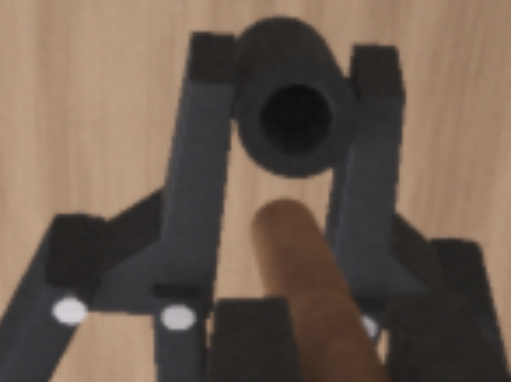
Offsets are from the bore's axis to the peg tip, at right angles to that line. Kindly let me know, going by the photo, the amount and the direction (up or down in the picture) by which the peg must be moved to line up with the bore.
Up, 9.9 mm
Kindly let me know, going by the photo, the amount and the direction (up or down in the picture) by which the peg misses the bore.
Down, 9.9 mm
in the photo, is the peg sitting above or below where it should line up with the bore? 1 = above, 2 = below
2
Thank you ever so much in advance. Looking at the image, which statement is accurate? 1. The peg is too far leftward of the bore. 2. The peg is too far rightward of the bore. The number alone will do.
1
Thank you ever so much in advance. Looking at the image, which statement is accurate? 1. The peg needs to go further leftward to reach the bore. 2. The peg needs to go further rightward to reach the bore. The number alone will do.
2
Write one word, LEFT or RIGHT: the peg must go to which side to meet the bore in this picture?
RIGHT
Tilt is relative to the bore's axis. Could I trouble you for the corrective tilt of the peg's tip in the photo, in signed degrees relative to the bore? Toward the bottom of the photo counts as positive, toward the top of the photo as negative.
-4°
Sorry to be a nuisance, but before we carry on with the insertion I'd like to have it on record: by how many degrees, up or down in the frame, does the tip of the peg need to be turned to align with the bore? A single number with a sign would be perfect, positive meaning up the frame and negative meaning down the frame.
+4°
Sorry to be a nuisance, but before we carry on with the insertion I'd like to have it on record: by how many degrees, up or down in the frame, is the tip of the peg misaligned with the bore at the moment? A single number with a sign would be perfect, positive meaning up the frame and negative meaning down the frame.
-4°
